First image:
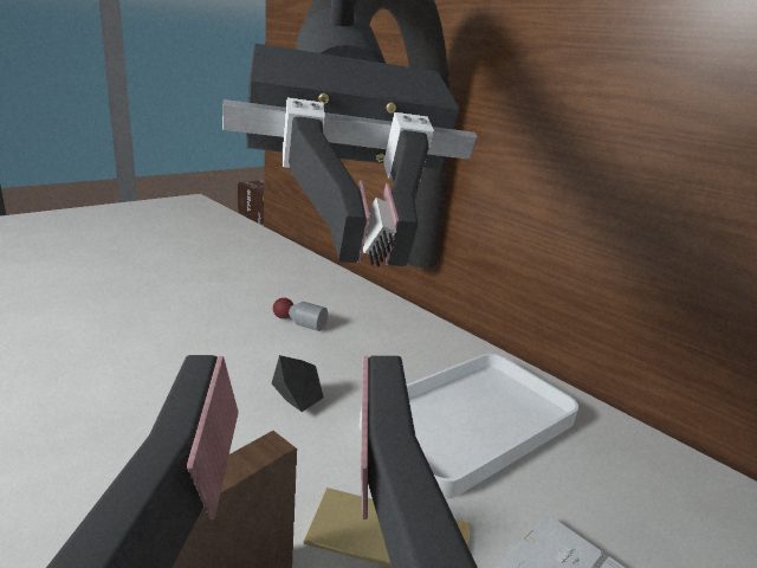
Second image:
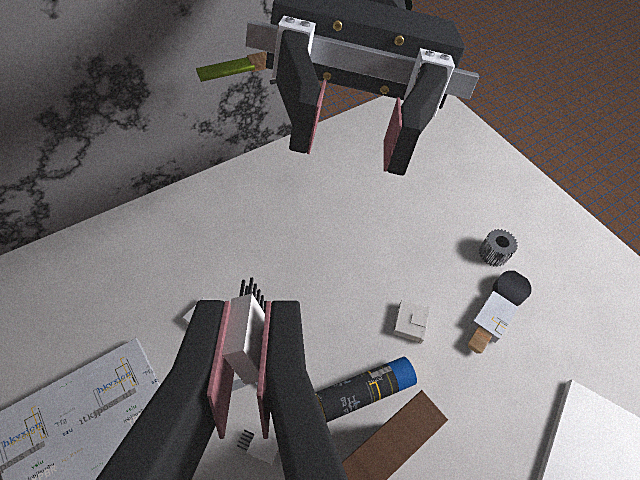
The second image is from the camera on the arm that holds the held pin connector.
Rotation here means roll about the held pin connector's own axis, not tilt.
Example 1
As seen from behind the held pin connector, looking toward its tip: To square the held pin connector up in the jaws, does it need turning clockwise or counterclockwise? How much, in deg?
Clockwise, 19 degrees
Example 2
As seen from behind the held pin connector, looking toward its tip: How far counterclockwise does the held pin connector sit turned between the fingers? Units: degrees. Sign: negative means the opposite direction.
19
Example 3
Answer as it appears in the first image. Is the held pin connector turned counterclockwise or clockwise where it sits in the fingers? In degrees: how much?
Clockwise, 19 degrees
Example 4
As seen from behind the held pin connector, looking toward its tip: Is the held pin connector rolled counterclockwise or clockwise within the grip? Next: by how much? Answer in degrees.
Counterclockwise, 19 degrees
